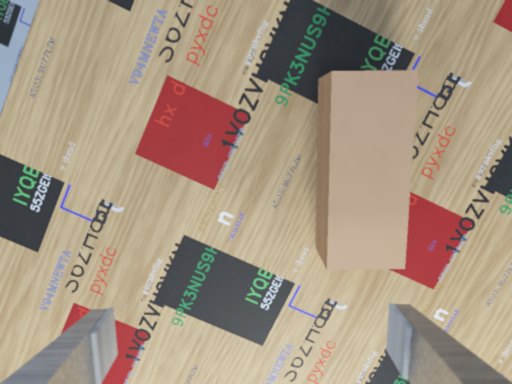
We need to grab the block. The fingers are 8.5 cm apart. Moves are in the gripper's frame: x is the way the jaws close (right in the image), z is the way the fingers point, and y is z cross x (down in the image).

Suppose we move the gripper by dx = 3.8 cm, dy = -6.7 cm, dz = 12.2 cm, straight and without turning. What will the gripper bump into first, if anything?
The block

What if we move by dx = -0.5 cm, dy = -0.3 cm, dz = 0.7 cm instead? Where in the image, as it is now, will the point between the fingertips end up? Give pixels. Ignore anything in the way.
(235, 309)

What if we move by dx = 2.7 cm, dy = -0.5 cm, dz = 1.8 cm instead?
(326, 286)
